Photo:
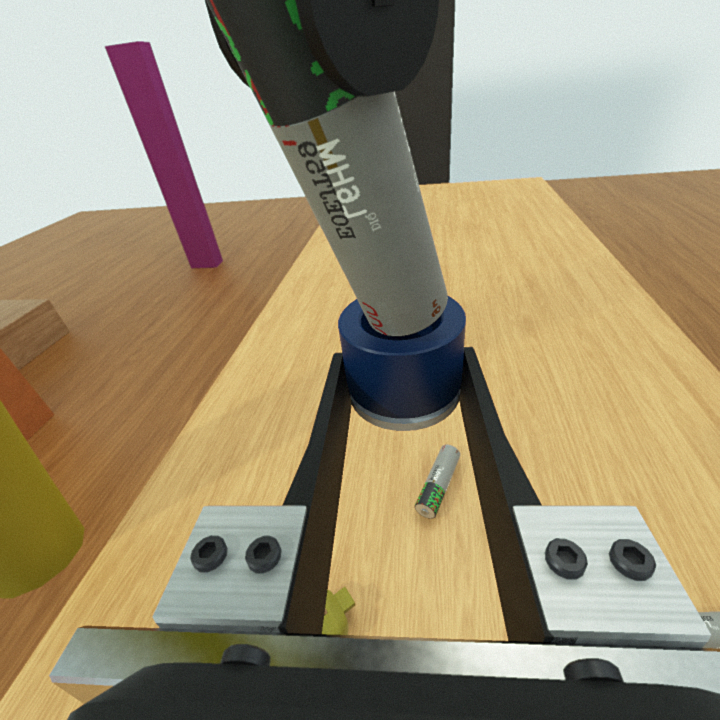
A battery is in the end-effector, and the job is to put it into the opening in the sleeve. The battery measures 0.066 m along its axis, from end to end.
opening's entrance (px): [400, 315]
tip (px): [406, 305]
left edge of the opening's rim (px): [360, 317]
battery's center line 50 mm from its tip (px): [303, 34]
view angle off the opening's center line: 58 degrees
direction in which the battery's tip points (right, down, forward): [0.35, 0.60, 0.72]
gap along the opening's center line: 5.6 mm
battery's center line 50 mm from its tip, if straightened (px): [395, 1]
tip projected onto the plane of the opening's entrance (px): [407, 326]
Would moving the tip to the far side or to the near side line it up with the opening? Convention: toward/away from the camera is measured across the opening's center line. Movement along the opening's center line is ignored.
far side
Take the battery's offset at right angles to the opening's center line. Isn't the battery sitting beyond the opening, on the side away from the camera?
No
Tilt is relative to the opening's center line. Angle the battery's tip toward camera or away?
toward
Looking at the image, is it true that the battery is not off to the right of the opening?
No
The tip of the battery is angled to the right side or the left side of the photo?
It is angled to the right side.
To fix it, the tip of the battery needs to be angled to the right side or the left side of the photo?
It needs to be angled to the left side.
